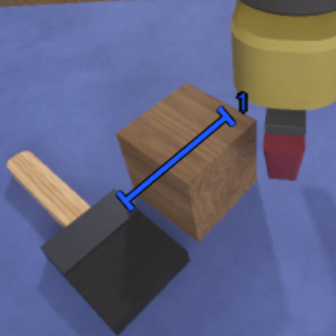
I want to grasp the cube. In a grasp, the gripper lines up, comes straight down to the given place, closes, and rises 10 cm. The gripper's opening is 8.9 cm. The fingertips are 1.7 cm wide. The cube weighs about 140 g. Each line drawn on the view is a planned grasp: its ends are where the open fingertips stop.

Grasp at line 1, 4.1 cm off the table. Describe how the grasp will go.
It's held firmly, and lifts cleanly.
